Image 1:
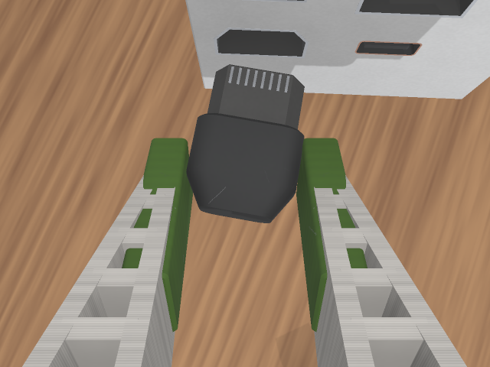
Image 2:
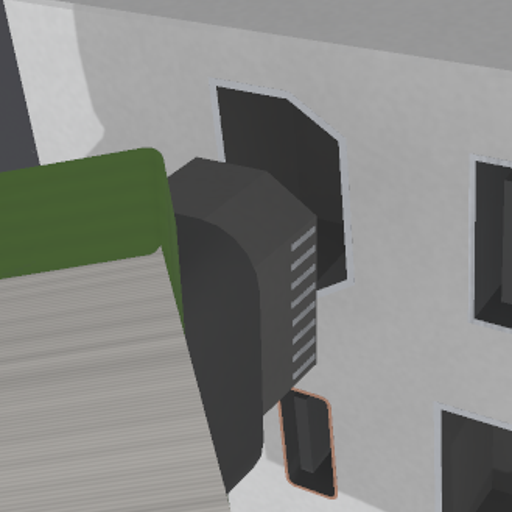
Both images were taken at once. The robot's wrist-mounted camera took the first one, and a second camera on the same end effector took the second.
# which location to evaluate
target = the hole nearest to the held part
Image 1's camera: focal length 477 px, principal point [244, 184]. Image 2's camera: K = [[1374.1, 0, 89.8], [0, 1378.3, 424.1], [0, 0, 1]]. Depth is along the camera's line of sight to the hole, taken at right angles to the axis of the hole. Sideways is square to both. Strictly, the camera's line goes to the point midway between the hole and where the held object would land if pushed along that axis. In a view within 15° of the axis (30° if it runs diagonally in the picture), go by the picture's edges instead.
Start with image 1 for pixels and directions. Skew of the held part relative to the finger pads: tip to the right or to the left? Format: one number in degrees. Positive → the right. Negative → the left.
+10
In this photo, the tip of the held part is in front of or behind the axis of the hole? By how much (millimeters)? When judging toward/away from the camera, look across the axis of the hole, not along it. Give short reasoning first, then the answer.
Image 1: tip at [260, 80], hole at [260, 43]
Image 2: tip at [259, 276], hole at [284, 199]
Let g be the gap along the axis, d the offset away from image 1's camera, and s the offset to the right in image 1
s ≈ 0.2 mm
In image 1 it looks 7.3 mm out along the axis: 0.89 g + 0.46 d = 7.3
In image 2 it looks 2.9 mm across the axis (right is positive): -0.74 d + 0.67 s = 2.9
Solving: g = 10.1 mm, d = -3.7 mm
Answer: 3.7 mm in front
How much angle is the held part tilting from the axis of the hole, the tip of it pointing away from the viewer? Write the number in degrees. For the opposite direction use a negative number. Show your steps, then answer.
If it were straight, the held part would be seen about 67° from end-on
It's seen about 66° from end-on
Its rear end leans 67 - 66 = 1° toward the viewer, so its tip points away from the viewer
Answer: +1
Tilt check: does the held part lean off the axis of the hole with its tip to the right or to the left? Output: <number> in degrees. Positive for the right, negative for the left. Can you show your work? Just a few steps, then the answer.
Tip at [260, 80]
20 mm back along its center line: [243, 172]
If it were straight, that would be at [256, 174]
The difference has a component of 13.5 px to the left
At about 5.03 px/mm, that's 13.5 / 5.03 = 2.7 mm
Its rear end leans asin(2.7 / 20) = 8° that way, so its tip points to the right
Answer: +8
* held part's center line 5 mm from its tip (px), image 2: [225, 304]
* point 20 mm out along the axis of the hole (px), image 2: [149, 334]
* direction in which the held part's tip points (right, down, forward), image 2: [0.59, -0.50, 0.63]
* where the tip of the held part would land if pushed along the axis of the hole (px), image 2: [323, 209]
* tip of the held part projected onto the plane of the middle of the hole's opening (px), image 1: [262, 35]
